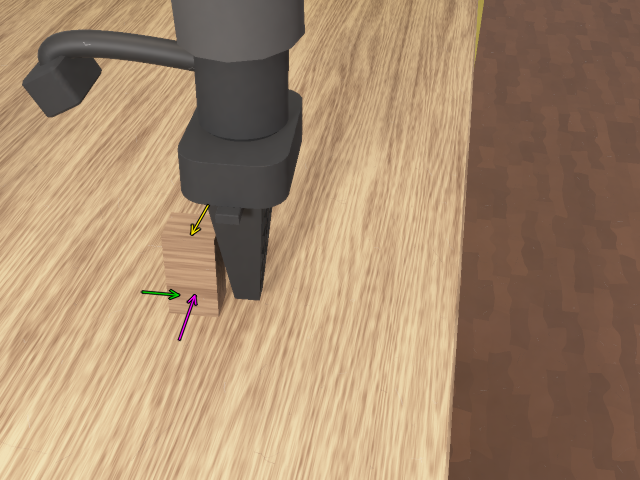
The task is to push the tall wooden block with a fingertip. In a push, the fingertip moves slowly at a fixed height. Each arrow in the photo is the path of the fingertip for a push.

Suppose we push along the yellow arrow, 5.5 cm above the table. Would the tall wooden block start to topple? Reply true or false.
true
